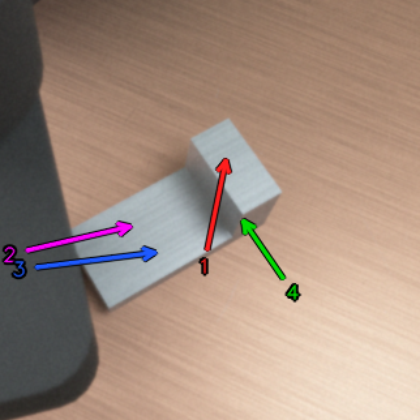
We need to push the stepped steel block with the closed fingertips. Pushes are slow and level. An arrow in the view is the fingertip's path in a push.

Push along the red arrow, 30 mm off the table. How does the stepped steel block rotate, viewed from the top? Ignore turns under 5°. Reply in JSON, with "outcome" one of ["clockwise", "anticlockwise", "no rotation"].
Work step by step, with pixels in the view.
The push goes from (207, 249) to (225, 160).
In the view, it goes mostly up.
The center of mass is at (190, 209). Projected to the push's height, it's at (194, 192).
The push's line passes right of the center of mass.
Pushing up, right of the center of mass, turns it counterclockwise.
Answer: {"outcome": "anticlockwise"}
